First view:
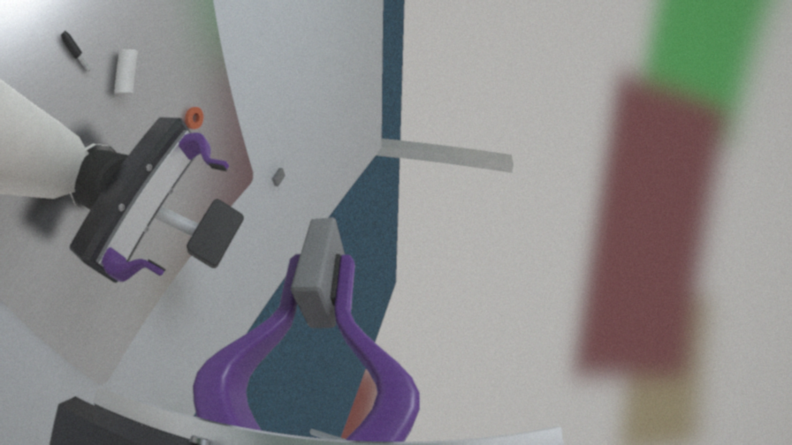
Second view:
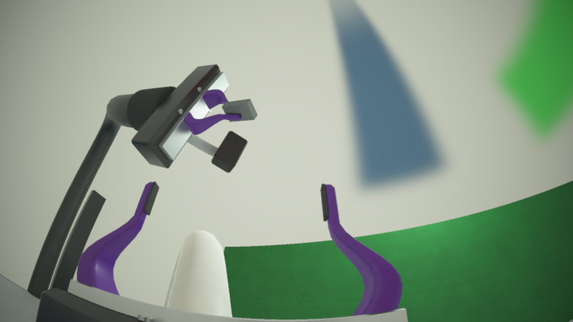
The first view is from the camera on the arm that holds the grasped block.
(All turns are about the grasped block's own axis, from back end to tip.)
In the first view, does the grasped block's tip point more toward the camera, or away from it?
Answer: Away

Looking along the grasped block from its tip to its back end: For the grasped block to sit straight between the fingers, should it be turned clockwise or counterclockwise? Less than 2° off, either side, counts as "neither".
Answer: Counterclockwise

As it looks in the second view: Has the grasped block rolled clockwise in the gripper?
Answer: Yes
